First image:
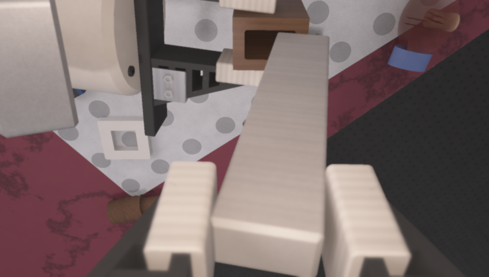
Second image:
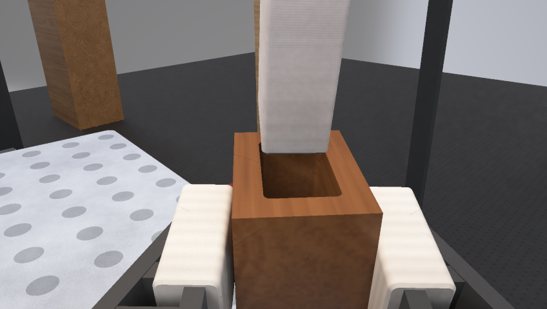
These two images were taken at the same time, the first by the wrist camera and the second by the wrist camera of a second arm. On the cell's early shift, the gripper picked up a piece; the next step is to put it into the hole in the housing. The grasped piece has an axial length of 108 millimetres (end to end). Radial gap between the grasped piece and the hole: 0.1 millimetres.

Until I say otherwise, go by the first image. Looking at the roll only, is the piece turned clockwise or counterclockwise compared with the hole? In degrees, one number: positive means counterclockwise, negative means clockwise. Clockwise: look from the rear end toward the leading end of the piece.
0
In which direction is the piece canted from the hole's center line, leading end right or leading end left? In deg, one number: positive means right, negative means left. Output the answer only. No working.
10
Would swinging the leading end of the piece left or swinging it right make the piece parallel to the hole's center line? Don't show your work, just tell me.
left
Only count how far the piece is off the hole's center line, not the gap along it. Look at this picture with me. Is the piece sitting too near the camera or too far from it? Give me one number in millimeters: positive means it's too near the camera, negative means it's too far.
-3.9 mm
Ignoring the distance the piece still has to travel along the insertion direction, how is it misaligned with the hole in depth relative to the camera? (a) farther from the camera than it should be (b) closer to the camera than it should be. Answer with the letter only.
a
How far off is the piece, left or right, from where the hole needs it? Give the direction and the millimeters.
13.2 mm right
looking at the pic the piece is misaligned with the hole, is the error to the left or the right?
to the right
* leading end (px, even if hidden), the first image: [302, 48]
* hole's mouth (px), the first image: [269, 45]
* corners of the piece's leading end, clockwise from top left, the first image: [280, 34], [326, 37], [323, 61], [278, 58]
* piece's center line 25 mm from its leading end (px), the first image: [297, 72]
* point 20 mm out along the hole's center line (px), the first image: [271, 63]
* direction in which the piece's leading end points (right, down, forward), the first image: [0.20, -0.56, 0.80]
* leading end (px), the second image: [289, 127]
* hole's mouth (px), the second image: [295, 165]
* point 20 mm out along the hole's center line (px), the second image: [299, 60]
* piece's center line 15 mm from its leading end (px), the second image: [294, 62]
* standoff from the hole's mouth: 2.0 mm
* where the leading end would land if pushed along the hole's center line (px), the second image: [289, 135]
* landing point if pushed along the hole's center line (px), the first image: [301, 46]
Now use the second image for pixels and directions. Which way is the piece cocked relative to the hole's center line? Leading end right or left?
left
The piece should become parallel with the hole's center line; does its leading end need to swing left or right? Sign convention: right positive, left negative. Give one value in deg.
3
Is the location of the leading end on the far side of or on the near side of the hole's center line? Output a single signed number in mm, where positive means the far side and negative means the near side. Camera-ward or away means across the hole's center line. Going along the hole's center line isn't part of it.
13.7
